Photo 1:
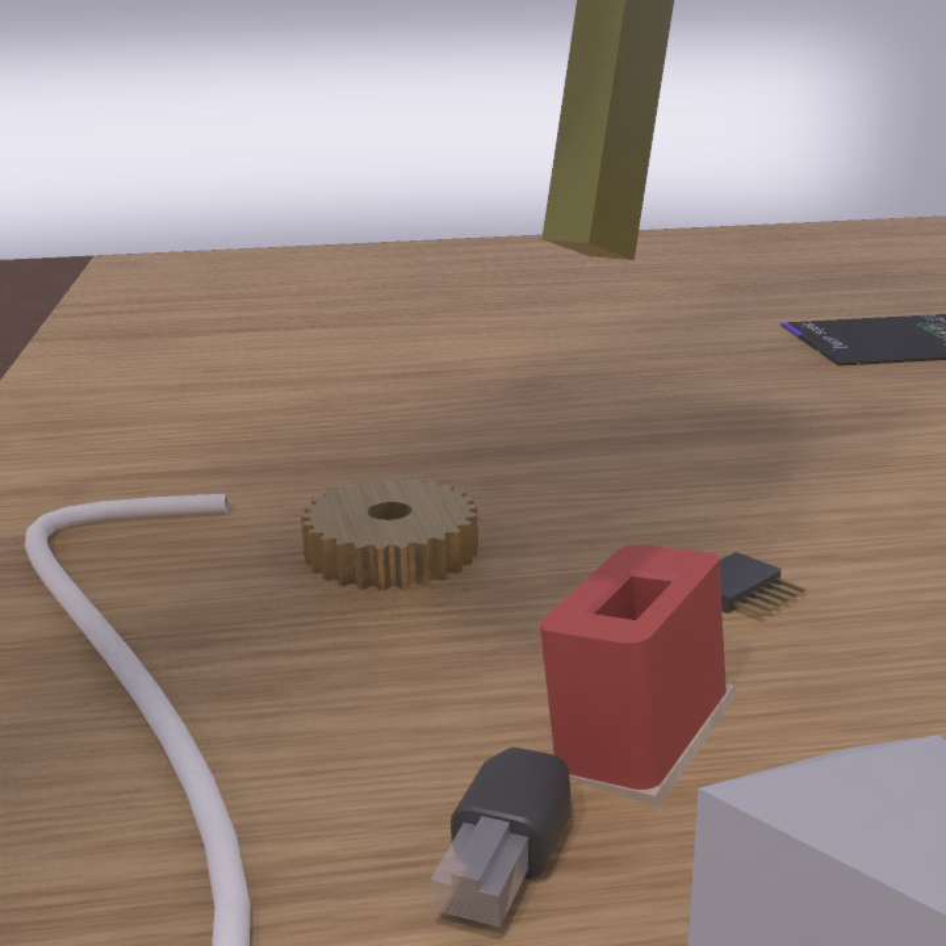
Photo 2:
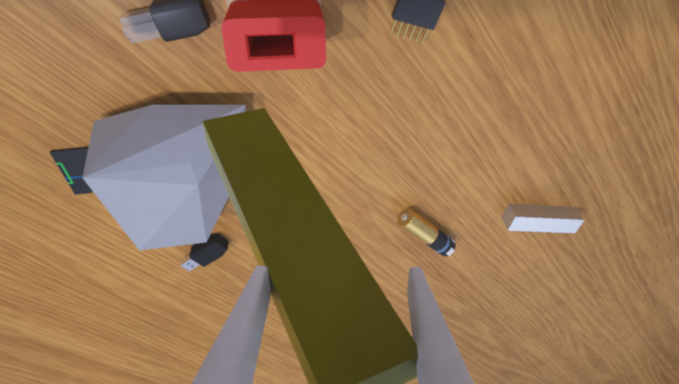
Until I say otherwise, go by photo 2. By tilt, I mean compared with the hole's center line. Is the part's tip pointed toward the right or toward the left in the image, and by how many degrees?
Toward the left, 20°
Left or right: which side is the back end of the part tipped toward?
Right
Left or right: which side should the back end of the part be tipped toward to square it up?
Left
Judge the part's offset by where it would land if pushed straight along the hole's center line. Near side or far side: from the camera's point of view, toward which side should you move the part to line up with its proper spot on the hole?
Near side
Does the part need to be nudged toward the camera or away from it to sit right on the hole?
Toward it
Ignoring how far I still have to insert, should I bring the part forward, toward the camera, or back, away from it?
I should bring it forward.
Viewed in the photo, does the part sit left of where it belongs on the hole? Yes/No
Yes
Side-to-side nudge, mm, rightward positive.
9 mm
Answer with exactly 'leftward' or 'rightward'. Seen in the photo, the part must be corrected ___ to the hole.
rightward
